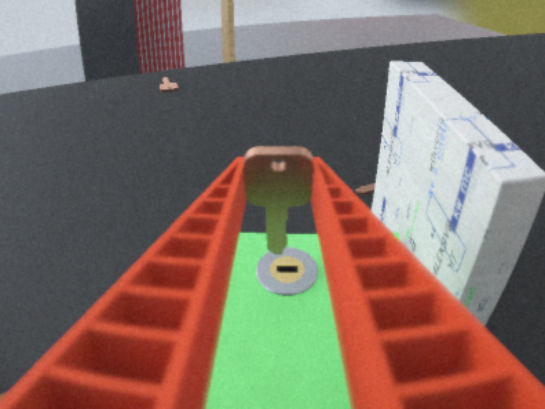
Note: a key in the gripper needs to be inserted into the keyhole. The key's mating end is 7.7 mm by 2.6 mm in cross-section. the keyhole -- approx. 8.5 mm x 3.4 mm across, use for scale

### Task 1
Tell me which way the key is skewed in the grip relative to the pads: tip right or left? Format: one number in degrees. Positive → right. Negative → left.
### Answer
0
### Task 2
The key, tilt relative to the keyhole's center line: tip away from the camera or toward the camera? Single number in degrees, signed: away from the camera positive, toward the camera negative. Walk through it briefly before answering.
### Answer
If it were straight, the key would be seen about 40° from end-on
It's seen about 40° from end-on
Its tail end leans 40 - 40 = 0°
Answer: 0
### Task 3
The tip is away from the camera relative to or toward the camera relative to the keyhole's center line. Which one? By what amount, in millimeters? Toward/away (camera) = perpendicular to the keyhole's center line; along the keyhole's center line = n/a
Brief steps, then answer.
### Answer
Tip at (278, 251), keyhole at (287, 269)
Gap along the axis ≈ 23.0 mm
Pushed straight in, it lands at (278, 289)
Its miss has a component of 20.3 px toward the camera
Scale that way ≈ 2.01 px/mm
Offset = 20.3 / 2.01 = 10.1 mm
Answer: toward, 10.1 mm
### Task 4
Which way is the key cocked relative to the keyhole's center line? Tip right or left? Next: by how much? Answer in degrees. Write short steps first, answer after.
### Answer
Tip at (278, 251)
30 mm back along its center line: (278, 186)
If it were straight, that would be at (278, 186)
The difference has a component of 0.0 px left
At about 3.39 px/mm, that's 0.0 / 3.39 = 0.0 mm
Its tail end leans asin(0.0 / 30) = 0° that way
Answer: 0°
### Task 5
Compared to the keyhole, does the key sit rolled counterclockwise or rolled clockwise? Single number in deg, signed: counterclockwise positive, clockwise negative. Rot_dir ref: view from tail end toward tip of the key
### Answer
+1
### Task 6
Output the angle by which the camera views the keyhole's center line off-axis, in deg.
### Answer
38°
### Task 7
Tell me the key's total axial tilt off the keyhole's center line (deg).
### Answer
0°
